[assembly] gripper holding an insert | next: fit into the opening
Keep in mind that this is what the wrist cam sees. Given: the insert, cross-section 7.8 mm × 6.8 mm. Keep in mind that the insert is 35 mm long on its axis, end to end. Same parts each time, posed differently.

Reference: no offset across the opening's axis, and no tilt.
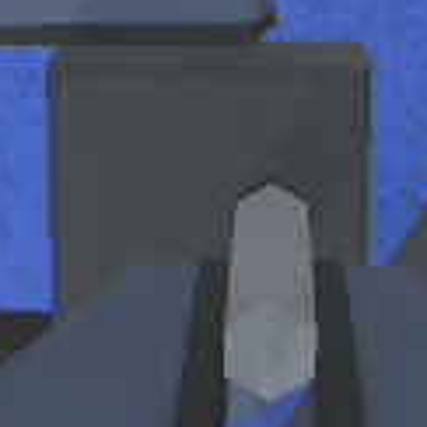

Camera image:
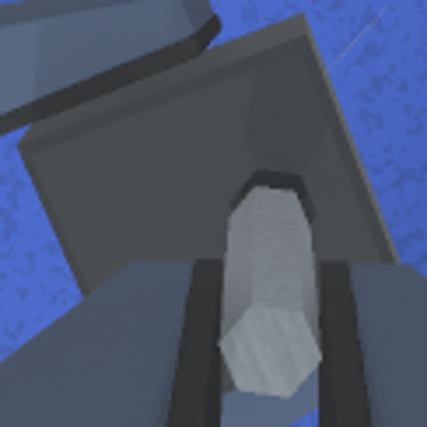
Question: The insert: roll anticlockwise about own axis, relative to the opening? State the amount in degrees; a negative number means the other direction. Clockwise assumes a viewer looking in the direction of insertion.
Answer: 0
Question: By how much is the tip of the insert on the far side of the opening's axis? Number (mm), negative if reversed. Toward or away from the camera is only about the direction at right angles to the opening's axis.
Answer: 0
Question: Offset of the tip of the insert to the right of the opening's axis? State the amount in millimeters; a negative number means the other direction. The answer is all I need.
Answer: 0
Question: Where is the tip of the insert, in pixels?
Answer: (270, 222)
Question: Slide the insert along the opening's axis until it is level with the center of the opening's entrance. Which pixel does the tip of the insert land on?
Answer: (270, 208)
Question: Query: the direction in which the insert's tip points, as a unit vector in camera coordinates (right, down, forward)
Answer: [-0.01, -0.24, 0.97]

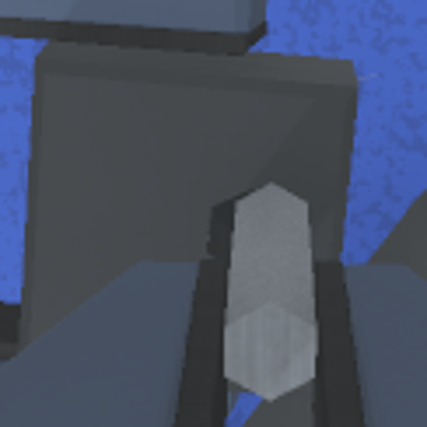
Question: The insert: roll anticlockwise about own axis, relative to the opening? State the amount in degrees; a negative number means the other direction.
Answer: +5
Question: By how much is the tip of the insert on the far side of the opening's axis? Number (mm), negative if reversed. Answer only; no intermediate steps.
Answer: -1
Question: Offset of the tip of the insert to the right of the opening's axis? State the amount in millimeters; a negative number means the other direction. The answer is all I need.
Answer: +2
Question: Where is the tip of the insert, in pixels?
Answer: (271, 222)
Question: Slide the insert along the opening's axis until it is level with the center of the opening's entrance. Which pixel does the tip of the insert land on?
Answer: (271, 221)
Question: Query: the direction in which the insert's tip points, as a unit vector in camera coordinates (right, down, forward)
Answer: [-0.01, -0.24, 0.97]

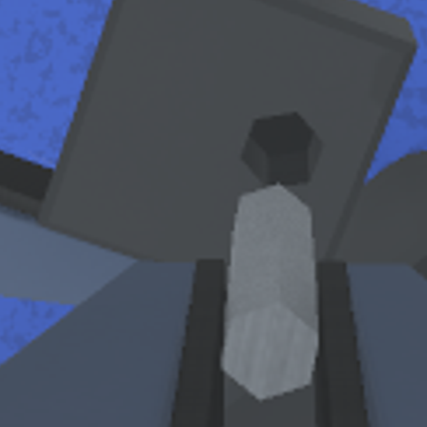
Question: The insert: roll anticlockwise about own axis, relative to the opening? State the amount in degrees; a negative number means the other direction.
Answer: +9
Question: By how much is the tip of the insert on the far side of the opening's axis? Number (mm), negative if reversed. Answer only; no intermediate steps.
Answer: +4
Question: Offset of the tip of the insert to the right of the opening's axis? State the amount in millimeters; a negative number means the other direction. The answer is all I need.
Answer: -1
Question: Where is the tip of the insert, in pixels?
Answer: (271, 222)
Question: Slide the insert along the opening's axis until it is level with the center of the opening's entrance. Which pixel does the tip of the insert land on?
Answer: (272, 184)
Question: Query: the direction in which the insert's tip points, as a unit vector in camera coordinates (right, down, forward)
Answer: [-0.01, -0.24, 0.97]

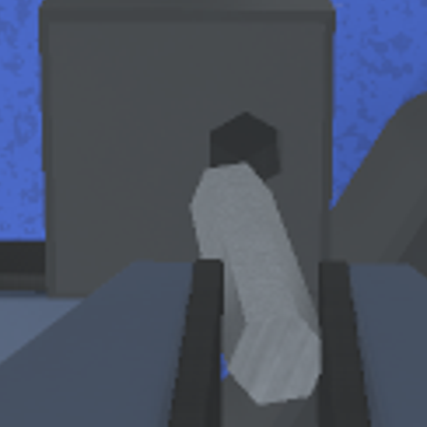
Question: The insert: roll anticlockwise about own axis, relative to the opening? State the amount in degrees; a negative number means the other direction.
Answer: -22
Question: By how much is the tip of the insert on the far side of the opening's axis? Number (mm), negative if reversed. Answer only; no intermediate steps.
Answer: 0
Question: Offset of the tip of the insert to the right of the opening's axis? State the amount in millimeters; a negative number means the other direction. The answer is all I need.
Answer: -2
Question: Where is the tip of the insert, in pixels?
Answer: (230, 199)
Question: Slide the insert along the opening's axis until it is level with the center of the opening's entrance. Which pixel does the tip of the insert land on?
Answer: (227, 152)
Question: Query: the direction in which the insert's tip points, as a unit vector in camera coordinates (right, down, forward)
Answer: [-0.13, -0.32, 0.94]

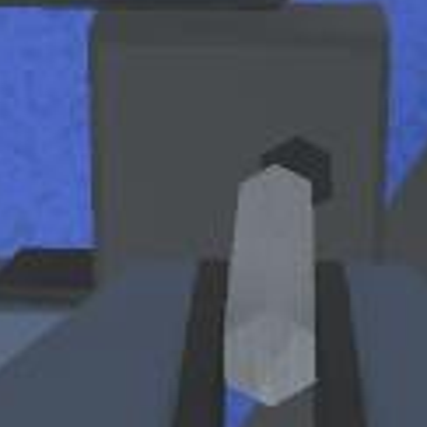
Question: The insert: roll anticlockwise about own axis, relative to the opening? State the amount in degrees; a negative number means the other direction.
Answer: +3
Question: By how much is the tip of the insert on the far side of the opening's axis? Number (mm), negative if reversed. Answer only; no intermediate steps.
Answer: -2
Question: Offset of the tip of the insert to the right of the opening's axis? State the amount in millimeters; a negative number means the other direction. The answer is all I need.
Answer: -2
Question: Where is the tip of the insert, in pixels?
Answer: (276, 202)
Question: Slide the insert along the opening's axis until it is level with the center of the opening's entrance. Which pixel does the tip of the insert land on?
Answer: (276, 161)
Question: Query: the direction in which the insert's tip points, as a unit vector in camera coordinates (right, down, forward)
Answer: [0.01, -0.31, 0.95]

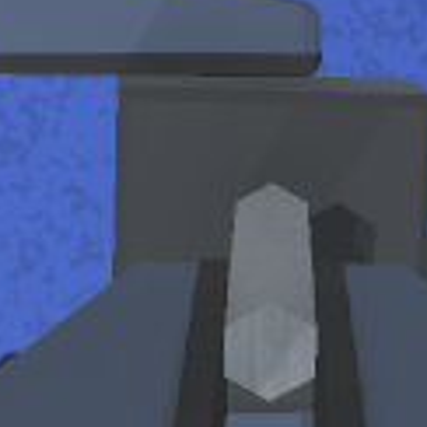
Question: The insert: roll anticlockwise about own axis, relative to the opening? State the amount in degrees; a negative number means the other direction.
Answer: +2
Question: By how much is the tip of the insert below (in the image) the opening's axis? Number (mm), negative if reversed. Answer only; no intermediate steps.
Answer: -3
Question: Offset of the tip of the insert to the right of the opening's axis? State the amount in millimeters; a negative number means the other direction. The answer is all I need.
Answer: -6
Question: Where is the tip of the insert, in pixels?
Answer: (271, 222)
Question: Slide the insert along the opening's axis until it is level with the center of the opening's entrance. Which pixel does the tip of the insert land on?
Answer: (271, 220)
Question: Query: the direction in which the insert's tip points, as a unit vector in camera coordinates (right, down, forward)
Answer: [-0.01, -0.24, 0.97]

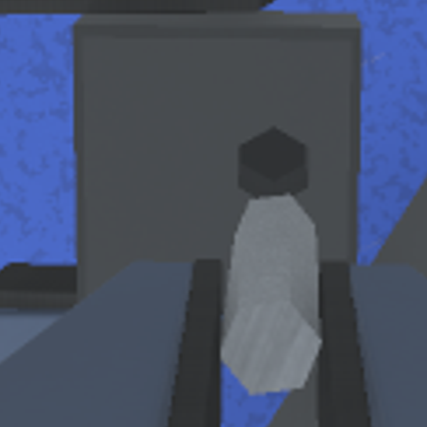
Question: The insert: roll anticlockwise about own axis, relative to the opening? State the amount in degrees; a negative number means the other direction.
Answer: -21
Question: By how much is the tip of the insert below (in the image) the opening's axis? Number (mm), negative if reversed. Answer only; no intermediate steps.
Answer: +2
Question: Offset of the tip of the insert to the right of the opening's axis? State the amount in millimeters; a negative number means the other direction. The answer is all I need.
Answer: 0
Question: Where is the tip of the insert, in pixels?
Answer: (274, 231)
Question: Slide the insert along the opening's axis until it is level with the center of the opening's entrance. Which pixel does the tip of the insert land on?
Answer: (274, 188)
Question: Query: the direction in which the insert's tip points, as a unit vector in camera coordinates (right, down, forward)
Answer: [0.00, -0.21, 0.98]
